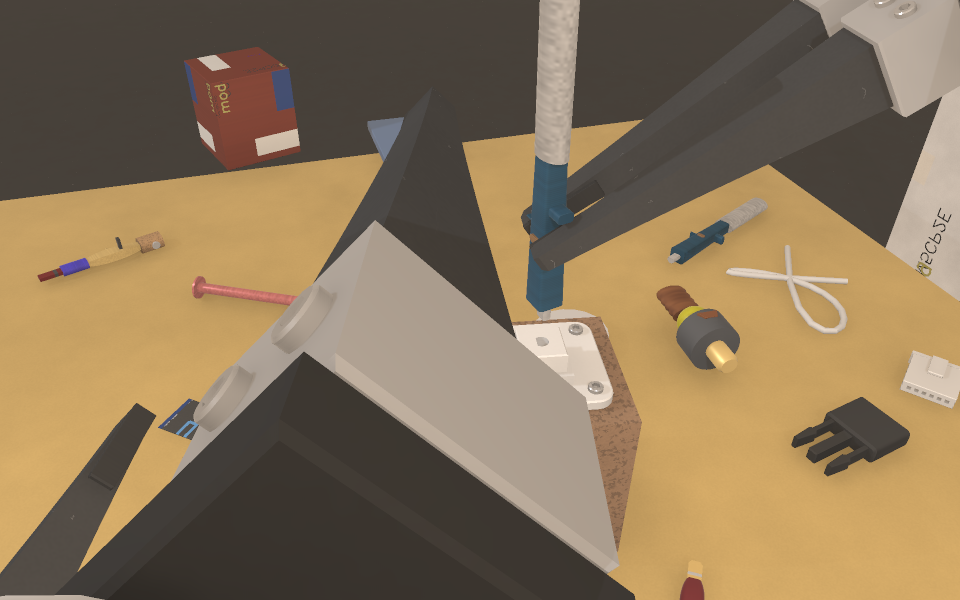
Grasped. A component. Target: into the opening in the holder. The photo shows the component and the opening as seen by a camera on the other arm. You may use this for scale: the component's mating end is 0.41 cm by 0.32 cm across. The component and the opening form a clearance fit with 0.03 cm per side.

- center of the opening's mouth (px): (541, 341)
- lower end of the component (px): (543, 316)
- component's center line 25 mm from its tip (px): (547, 244)
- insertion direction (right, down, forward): [-0.01, 0.81, 0.59]
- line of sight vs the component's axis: 51 deg
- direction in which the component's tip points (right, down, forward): [0.01, 0.79, 0.61]
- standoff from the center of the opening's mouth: 16 mm
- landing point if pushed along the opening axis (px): (540, 358)

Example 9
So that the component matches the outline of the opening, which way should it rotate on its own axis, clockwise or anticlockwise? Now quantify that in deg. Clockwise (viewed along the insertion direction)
Can't tell exactly from this view: probably between 33 deg clockwise and 5 deg clockwise. A closer look or another angle would help.

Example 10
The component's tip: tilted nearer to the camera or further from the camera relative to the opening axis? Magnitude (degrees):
2 deg further

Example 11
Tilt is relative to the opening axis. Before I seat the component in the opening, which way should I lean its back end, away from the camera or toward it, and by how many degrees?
Away from the camera, by 2 degrees.

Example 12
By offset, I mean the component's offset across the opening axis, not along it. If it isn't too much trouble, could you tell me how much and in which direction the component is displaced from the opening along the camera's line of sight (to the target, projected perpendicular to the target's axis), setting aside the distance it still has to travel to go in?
8 mm toward the camera

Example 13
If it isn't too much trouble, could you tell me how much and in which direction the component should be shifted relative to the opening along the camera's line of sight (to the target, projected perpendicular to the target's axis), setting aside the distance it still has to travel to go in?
8 mm away from the camera
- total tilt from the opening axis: 2 deg
